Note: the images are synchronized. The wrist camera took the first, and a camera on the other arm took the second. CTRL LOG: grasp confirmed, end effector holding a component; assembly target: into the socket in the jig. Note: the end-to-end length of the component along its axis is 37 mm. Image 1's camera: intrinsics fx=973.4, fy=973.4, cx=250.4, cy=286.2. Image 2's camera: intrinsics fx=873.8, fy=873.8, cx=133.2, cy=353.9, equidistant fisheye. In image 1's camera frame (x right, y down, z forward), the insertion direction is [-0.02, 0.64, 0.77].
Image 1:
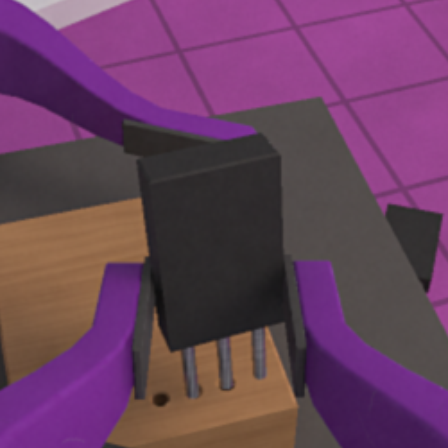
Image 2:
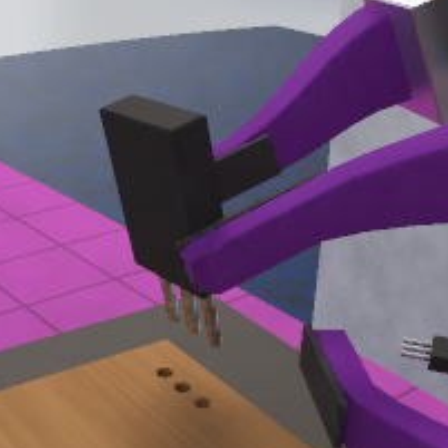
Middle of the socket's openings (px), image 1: (193, 390)
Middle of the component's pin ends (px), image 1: (226, 384)
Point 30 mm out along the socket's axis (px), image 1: (186, 257)
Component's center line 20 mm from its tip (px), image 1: (217, 271)
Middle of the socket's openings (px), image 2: (183, 387)
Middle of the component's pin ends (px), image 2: (194, 330)
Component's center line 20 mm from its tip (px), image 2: (172, 220)
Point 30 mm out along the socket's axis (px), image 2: (189, 203)
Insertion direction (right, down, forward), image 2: [0.00, 0.86, 0.51]
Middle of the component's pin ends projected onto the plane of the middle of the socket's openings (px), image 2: (193, 367)
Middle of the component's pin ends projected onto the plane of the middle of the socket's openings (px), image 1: (226, 410)

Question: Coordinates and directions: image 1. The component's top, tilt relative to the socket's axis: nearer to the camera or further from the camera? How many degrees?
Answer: 13 deg further

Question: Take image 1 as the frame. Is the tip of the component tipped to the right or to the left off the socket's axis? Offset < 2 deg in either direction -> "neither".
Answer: Right

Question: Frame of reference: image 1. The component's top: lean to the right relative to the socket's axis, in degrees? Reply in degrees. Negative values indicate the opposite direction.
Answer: -3

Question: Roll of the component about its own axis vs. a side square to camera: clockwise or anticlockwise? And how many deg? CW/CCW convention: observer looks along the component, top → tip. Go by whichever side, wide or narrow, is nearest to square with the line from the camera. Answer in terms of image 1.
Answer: 16 deg anticlockwise

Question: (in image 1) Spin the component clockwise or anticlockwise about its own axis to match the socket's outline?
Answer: Clockwise

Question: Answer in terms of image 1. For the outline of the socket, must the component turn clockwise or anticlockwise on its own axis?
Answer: Clockwise

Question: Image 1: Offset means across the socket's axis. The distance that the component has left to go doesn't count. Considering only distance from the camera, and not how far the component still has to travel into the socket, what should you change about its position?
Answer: Move it farther from the camera

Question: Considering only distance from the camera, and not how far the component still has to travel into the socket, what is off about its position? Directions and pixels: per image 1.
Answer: It is too close to the camera

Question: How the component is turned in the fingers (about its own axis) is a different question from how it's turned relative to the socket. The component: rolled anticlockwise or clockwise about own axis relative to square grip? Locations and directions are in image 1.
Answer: Anticlockwise

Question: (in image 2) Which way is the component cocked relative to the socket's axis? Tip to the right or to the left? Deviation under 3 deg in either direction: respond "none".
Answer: Right

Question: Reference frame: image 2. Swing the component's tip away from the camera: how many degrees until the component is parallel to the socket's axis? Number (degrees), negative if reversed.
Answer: -8

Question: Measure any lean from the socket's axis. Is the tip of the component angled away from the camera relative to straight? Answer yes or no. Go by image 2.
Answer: yes
